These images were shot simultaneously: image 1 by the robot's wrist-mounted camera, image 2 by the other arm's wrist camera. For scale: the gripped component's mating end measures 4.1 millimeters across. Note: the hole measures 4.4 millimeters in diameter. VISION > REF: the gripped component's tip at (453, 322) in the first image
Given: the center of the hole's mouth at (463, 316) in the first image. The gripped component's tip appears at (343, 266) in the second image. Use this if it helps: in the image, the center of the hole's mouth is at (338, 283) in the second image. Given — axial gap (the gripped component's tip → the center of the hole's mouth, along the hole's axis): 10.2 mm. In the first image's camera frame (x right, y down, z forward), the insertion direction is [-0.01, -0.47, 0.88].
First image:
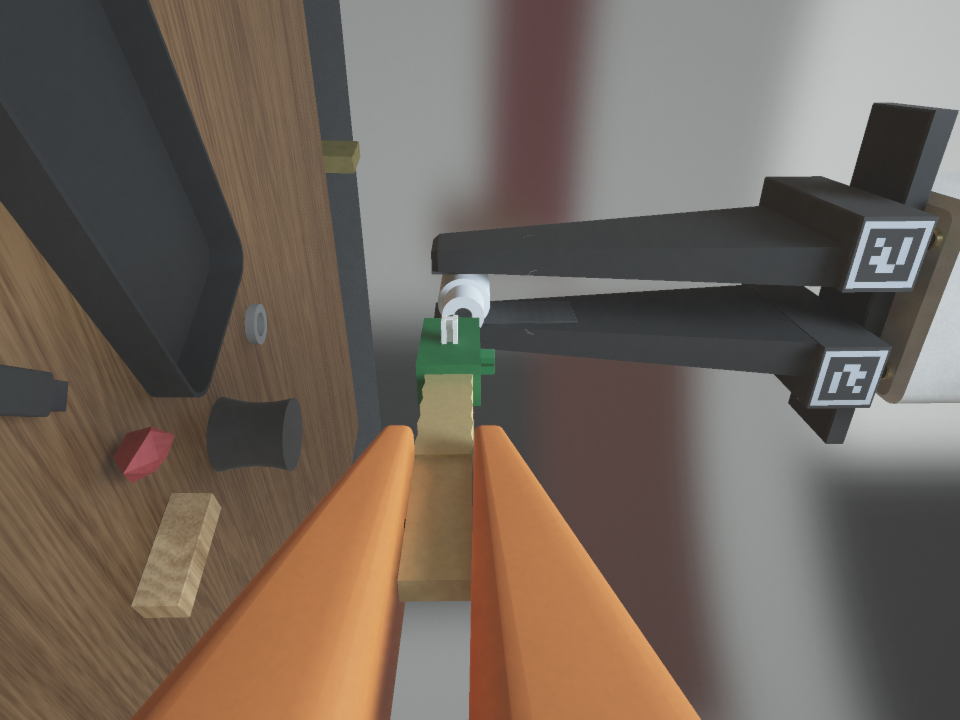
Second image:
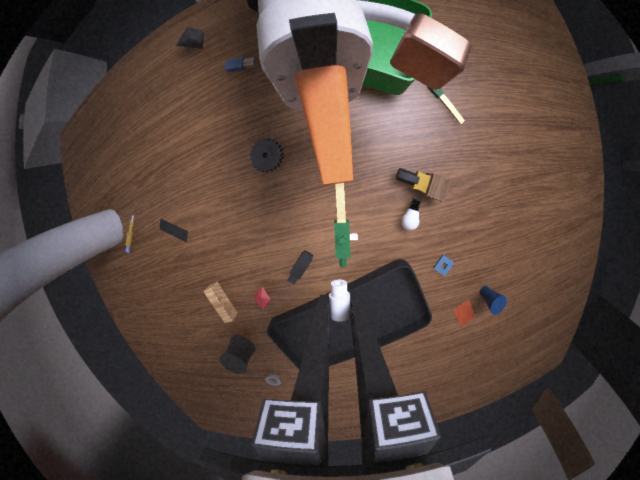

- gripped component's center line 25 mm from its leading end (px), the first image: (449, 379)
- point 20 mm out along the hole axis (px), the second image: (337, 251)
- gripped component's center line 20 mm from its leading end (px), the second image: (341, 233)
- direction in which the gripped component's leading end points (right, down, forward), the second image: [0.06, 0.96, 0.28]
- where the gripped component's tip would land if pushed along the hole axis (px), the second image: (343, 281)
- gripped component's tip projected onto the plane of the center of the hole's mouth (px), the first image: (454, 304)

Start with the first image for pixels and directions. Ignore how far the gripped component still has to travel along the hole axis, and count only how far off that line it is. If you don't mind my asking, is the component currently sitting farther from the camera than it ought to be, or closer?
closer

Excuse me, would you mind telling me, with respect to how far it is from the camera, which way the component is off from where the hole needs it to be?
Too near the camera

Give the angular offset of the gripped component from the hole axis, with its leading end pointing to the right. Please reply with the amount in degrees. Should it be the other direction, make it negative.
-1

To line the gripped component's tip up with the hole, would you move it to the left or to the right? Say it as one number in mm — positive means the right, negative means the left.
2
